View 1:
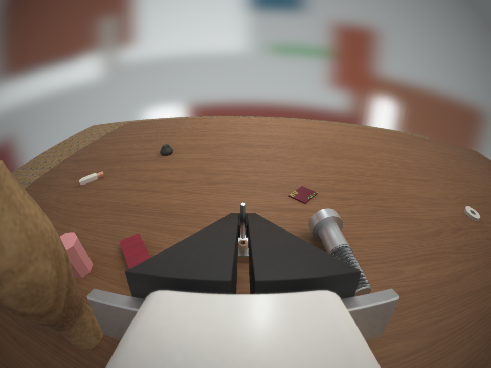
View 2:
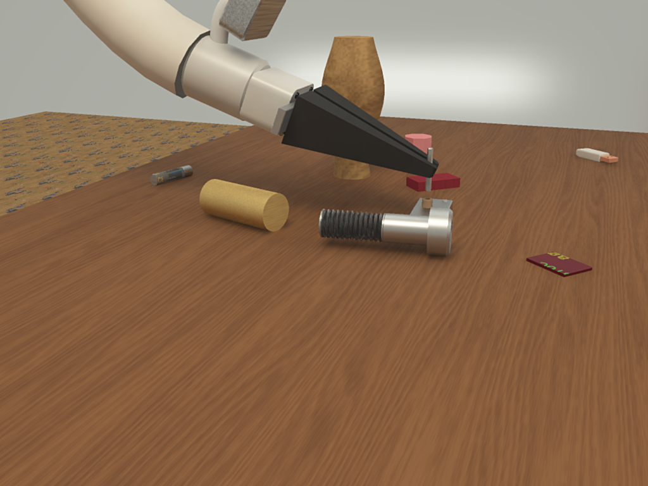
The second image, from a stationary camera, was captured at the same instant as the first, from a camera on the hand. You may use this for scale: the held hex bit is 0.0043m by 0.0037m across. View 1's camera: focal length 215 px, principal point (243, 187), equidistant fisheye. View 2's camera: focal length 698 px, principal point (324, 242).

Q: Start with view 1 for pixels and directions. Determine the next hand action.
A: It's lined up and straight, so guide it straight in.
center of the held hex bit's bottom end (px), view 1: (243, 237)
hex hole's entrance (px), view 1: (243, 242)
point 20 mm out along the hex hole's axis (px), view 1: (243, 224)
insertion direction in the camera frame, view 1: [0.00, 0.86, 0.51]
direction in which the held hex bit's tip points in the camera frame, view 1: [0.00, 0.86, 0.51]
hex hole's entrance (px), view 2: (427, 198)
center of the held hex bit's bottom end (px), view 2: (428, 190)
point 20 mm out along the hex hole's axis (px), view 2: (428, 172)
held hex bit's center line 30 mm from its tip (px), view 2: (430, 151)
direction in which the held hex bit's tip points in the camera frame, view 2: [0.00, 0.94, 0.33]
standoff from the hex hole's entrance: 6 mm
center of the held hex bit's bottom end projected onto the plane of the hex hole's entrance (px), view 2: (427, 198)
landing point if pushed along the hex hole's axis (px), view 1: (243, 242)
